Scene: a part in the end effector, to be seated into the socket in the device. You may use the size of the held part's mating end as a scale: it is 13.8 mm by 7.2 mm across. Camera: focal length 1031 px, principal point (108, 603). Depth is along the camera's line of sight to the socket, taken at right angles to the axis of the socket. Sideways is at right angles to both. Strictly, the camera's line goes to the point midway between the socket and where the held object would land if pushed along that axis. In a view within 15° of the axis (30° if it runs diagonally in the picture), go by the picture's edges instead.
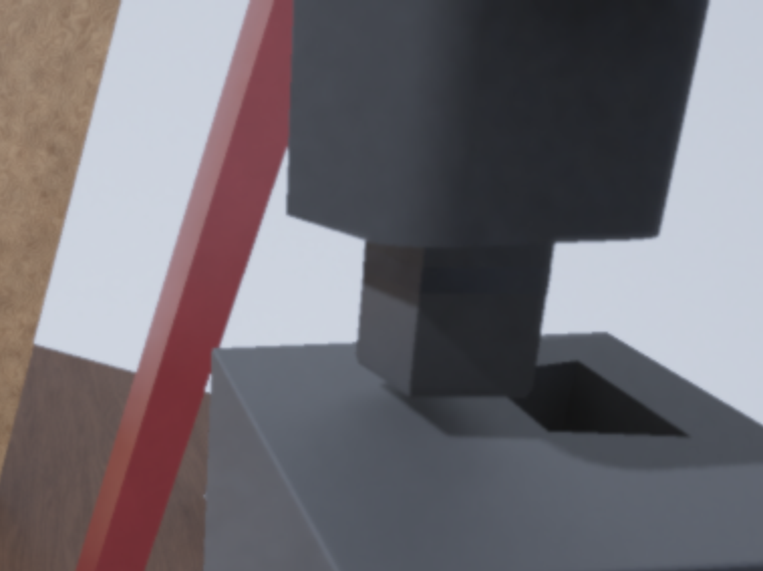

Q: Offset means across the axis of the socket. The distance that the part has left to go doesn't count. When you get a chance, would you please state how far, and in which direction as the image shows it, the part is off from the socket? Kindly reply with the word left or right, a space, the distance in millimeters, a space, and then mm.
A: left 9.2 mm
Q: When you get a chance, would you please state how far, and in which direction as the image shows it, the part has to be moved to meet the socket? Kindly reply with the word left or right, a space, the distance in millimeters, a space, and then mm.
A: right 9.2 mm
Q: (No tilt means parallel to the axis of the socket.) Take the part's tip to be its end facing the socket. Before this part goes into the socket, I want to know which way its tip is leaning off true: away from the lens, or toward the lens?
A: Toward the lens
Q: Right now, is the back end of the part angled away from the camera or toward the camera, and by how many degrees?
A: Away from the camera, 6 degrees
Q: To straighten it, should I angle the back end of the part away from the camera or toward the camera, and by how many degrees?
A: Toward the camera, 6 degrees
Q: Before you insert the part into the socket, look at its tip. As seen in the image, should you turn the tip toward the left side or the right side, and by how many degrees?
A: The left side, 3 degrees
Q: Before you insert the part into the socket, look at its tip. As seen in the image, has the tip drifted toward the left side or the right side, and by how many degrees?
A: The right side, 3 degrees
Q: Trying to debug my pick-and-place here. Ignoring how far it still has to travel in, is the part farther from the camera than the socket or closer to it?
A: Closer
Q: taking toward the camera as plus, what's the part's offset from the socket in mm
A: +5.1 mm
